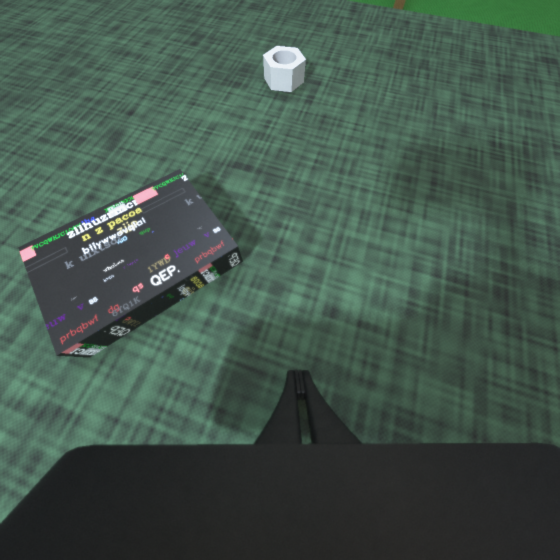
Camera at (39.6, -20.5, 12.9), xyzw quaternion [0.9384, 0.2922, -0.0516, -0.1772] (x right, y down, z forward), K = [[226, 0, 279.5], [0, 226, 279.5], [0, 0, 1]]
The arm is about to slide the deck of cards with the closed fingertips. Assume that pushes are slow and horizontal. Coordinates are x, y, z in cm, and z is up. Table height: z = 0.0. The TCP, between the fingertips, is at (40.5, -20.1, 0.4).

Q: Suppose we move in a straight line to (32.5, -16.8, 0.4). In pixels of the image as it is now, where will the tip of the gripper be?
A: (219, 246)

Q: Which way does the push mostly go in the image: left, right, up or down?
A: up

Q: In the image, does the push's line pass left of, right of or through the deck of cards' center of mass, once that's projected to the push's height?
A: Right of it

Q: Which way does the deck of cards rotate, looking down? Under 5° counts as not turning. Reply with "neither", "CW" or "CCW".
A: CCW

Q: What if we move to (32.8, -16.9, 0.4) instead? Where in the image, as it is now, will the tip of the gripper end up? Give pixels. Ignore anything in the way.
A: (220, 251)
